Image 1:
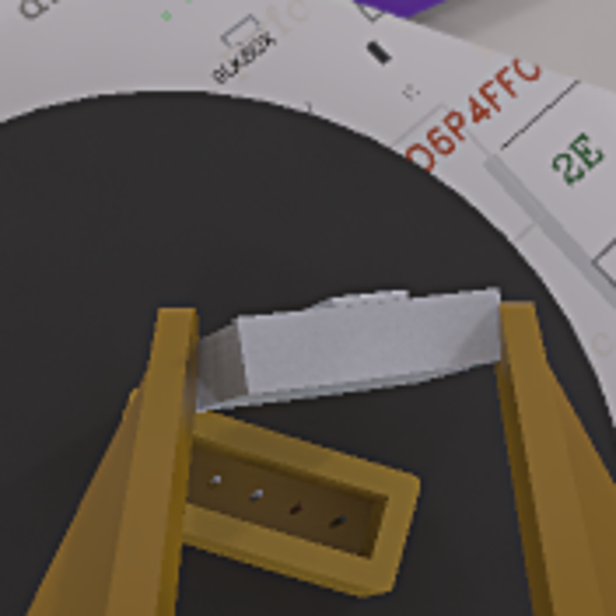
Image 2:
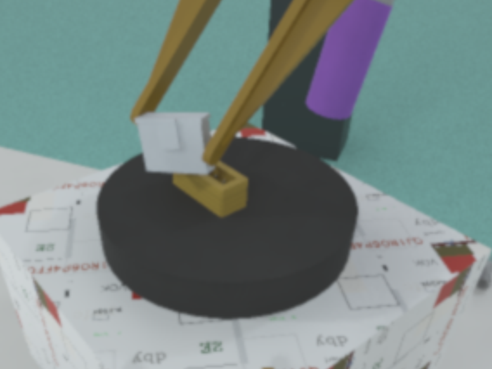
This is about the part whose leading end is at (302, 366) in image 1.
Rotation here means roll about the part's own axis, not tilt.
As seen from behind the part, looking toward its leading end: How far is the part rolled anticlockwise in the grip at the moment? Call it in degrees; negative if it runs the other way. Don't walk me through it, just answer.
+9

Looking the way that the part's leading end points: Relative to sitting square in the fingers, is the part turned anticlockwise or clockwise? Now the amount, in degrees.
9° anticlockwise
